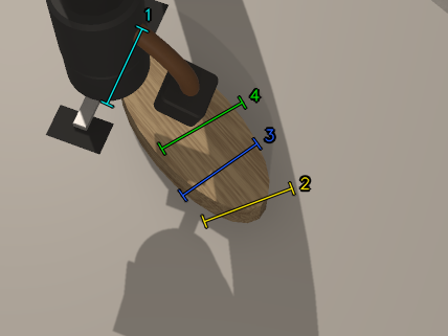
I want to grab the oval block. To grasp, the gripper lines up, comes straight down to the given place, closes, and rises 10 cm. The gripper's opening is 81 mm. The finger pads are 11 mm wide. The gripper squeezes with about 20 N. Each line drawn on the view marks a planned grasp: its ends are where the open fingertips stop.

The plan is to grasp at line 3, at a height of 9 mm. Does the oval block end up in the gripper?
Yes
